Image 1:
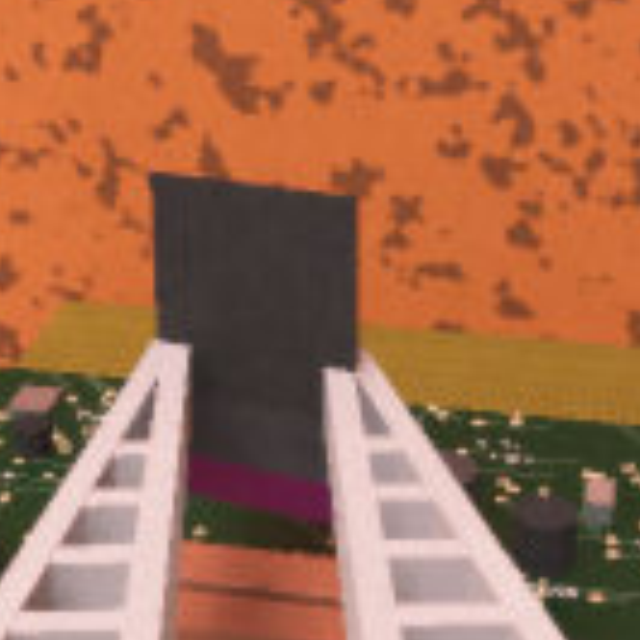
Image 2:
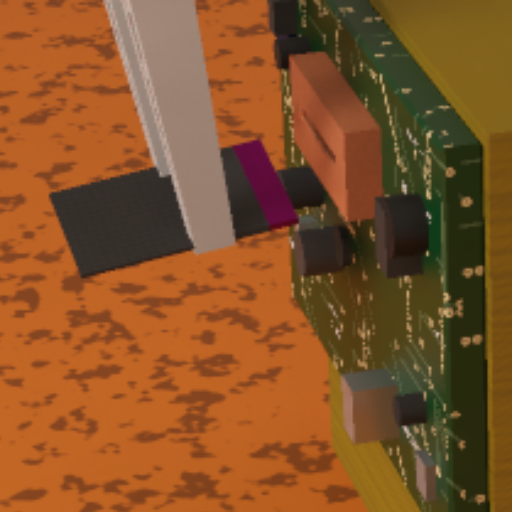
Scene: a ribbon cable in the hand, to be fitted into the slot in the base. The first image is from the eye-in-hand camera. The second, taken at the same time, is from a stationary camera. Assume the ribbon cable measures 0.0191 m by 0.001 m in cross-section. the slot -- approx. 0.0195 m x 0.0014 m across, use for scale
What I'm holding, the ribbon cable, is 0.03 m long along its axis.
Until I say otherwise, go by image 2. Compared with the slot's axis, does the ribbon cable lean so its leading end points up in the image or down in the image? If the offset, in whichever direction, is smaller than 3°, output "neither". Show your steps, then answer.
Leading end at (279, 180)
20 mm back along its center line: (136, 217)
If it were straight, that would be at (133, 199)
The difference has a component of 18.0 px down in the image
At about 7.69 px/mm, that's 18.0 / 7.69 = 2.3 mm
Its tail end leans asin(2.3 / 20) = 7° that way, so its leading end points up in the image
=> Up
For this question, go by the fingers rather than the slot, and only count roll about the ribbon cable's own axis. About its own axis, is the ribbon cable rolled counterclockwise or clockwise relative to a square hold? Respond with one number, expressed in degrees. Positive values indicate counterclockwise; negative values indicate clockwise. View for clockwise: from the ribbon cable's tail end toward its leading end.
-27
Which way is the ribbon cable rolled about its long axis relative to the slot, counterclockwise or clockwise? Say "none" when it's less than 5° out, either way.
Clockwise
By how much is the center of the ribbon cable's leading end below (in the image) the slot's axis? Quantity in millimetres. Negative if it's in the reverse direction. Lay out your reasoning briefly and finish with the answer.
Leading end at (279, 180), slot at (317, 136)
Gap along the axis ≈ 6.2 mm
Pushed straight in, it lands at (323, 174)
Its miss has a component of 38.4 px down in the image
Scale that way ≈ 7.62 px/mm
Offset = 38.4 / 7.62 = 5.0 mm
=> 5.0
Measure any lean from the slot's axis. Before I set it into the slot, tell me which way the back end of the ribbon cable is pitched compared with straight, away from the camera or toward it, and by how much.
Away from the camera by 2°
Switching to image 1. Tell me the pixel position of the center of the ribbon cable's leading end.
(257, 505)
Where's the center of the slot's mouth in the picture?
(274, 593)
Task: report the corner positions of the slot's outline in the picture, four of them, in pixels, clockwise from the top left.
(171, 576), (384, 602), (382, 612), (167, 585)
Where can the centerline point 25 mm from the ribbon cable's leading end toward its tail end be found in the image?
(252, 241)
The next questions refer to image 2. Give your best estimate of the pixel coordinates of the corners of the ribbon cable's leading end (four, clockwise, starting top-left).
(260, 138), (298, 217), (299, 223), (260, 144)
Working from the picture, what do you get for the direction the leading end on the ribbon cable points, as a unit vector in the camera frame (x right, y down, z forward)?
[0.95, -0.28, 0.16]
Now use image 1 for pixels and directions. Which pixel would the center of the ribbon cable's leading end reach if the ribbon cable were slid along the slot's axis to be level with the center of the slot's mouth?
(259, 561)
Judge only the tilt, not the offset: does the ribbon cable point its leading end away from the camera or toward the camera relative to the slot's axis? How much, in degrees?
Toward, 7°
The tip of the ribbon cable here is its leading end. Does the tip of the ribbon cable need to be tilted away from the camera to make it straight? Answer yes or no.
yes
